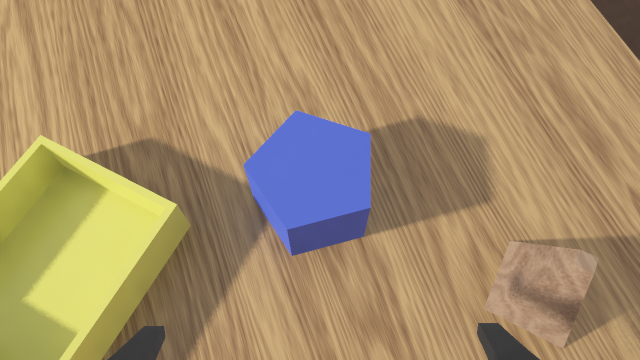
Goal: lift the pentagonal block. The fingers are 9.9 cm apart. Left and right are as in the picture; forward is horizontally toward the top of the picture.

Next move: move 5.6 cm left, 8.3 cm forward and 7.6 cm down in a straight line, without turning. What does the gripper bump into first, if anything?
The pentagonal block
